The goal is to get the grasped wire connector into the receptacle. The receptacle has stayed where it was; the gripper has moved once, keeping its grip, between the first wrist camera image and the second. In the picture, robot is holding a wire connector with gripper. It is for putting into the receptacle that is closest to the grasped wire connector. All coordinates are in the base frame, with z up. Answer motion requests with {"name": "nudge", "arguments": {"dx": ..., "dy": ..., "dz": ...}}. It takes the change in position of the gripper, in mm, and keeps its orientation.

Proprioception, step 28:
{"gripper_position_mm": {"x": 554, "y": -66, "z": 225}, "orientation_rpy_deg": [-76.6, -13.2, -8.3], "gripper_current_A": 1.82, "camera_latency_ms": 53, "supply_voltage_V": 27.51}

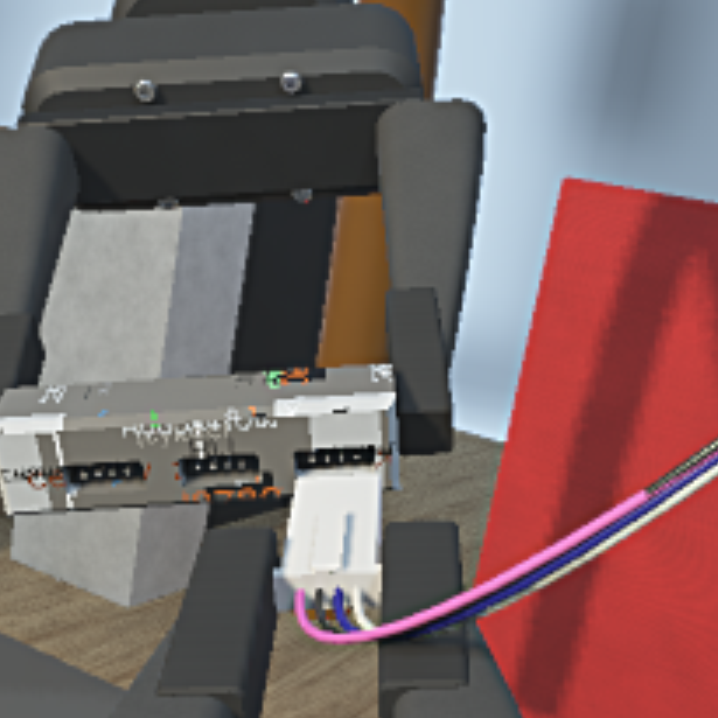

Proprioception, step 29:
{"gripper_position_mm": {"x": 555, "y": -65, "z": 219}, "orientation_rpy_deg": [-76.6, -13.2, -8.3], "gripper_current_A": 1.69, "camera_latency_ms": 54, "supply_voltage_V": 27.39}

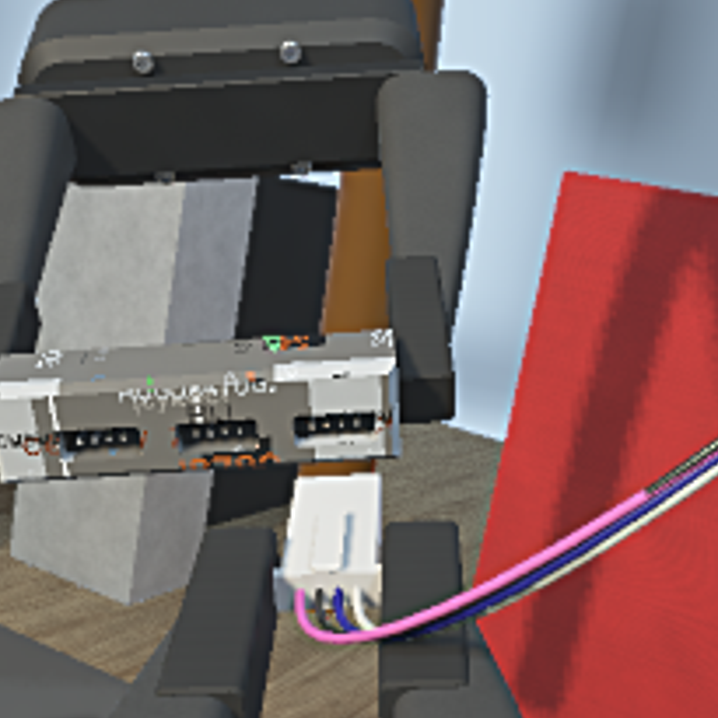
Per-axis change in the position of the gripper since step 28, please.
{"x": 1, "y": 1, "z": -6}
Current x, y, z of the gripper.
{"x": 555, "y": -65, "z": 219}
